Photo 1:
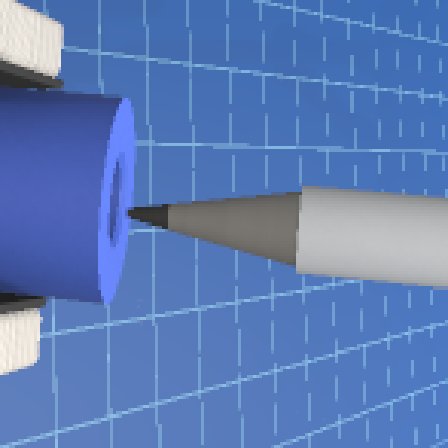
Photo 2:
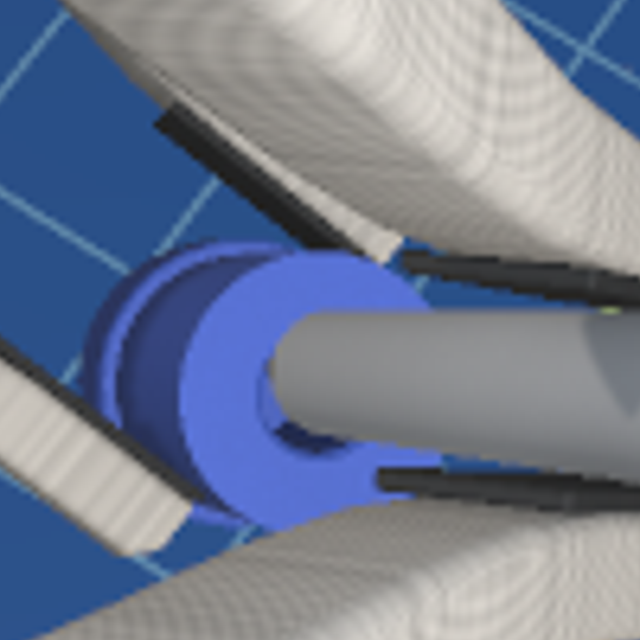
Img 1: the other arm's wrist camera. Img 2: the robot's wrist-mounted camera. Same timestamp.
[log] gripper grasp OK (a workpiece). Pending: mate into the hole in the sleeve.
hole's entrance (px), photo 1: (117, 200)
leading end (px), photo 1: (126, 213)
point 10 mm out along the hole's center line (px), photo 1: (199, 208)
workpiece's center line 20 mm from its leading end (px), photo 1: (299, 229)
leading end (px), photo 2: (269, 367)
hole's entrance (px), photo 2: (321, 394)
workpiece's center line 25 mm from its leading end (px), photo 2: (349, 373)
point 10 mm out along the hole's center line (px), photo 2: (352, 398)
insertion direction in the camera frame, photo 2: [-0.41, 0.02, 0.91]
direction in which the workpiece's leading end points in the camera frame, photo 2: [-0.41, 0.03, 0.91]
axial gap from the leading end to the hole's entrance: 2.1 mm
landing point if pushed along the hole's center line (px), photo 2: (263, 367)
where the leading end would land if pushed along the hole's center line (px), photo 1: (109, 211)
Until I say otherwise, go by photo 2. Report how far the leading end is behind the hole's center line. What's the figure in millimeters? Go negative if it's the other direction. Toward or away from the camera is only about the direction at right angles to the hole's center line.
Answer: -5.5
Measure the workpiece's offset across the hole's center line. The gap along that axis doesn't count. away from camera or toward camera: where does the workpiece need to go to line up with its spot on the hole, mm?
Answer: away from camera, 5.5 mm
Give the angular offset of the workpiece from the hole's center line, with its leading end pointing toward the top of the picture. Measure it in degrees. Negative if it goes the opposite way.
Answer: -1
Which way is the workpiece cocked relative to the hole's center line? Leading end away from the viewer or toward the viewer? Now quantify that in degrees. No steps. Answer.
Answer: 0°
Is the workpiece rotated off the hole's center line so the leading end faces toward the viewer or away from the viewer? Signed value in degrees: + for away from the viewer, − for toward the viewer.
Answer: 0
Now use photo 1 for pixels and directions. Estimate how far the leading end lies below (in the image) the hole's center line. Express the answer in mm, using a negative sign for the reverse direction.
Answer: 1.4
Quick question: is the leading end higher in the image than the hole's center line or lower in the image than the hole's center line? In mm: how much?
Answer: lower, 1.4 mm
